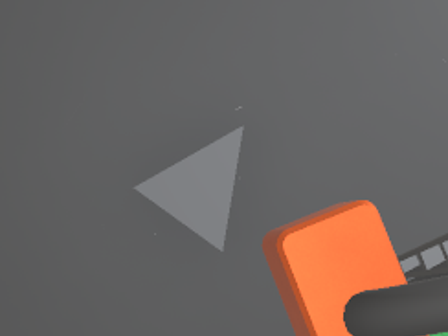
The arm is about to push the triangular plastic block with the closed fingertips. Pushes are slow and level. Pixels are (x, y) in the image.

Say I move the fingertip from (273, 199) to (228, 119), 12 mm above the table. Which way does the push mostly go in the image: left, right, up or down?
up

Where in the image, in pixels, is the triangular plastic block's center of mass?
(199, 187)

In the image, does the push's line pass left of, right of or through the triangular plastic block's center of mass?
Right of it

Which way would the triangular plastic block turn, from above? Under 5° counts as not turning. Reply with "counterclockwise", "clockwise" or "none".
counterclockwise
